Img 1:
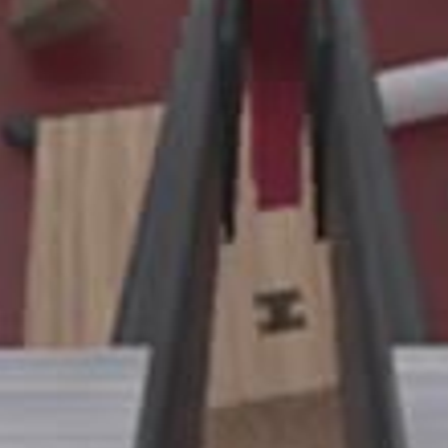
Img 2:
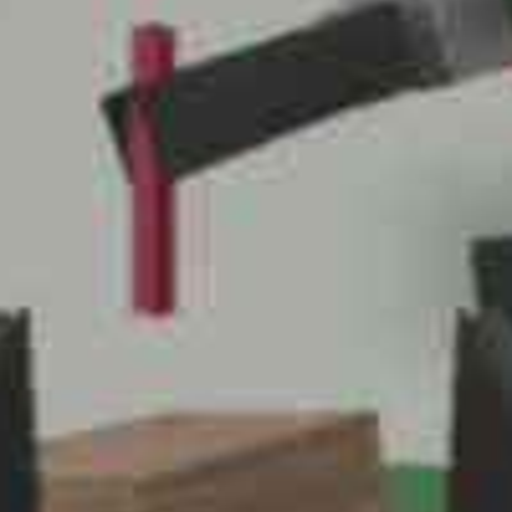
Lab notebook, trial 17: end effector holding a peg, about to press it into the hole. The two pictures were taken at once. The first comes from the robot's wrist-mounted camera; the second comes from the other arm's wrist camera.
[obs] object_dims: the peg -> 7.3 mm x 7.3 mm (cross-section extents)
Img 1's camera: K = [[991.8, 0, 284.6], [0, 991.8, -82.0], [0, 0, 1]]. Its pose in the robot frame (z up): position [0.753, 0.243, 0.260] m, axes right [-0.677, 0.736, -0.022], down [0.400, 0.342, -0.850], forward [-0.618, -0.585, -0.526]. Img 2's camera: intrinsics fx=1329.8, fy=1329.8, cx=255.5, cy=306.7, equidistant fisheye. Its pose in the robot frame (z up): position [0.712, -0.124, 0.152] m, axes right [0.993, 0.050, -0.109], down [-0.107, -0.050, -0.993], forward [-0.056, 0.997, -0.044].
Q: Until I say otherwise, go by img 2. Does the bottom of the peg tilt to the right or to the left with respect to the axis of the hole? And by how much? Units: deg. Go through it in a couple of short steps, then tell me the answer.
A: Bottom at [153, 315]
50 mm back along its center line: [153, 91]
If it were straight, that would be at [128, 88]
The difference has a component of 24.7 px to the right
At about 4.52 px/mm, that's 24.7 / 4.52 = 5.5 mm
Its tail end leans asin(5.5 / 50) = 6° that way, so its bottom points to the left
So: left, 6°

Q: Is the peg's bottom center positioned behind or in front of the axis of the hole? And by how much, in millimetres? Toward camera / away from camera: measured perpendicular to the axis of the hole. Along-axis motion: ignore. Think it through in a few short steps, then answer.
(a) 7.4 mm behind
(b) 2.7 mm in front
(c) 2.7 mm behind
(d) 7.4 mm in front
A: Img 2: bottom at [153, 315], hole at [181, 421]
Img 1: bottom at [275, 190], hole at [280, 311]
Let g be the gap along the axis, d the offset away from img 2's camera, and s the offset to the right in img 2
s ≈ -3.5 mm
In img 2 it looks 23.7 mm out along the axis: 0.99 g + 0.12 d = 23.7
In img 1 it looks 0.0 mm across the axis (right is positive): 0.79 d - 0.61 s = 0.0
Solving: g = 24.3 mm, d = -2.7 mm
So: b

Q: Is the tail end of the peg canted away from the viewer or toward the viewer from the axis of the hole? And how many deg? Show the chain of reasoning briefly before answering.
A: If it were straight, the peg would be seen about 88° from end-on
It's seen about 94° from end-on
Its tail end leans 94 - 88 = 6° away from the viewer, so its bottom points toward the viewer
So: away, 6°

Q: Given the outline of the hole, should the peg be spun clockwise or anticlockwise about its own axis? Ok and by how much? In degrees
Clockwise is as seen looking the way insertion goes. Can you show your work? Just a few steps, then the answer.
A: Across its bottom, its midline runs from [141, 316] to [165, 314]
Matched to the hole, that would run from [141, 316] to [164, 314]
So it's rolled about 2° anticlockwise
So: clockwise, 2°
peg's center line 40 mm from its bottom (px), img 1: [275, 17]
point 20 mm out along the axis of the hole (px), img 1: [277, 230]
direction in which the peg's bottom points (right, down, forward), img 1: [-0.01, 0.76, 0.65]
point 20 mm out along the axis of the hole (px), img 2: [170, 332]
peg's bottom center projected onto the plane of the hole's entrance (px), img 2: [165, 425]
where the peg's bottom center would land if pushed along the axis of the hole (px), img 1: [279, 289]

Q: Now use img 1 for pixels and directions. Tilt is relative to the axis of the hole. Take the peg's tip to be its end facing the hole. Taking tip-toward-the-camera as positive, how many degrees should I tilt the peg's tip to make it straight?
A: 9 degrees

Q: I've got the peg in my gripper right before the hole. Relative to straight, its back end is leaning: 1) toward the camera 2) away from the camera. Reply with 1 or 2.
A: 1
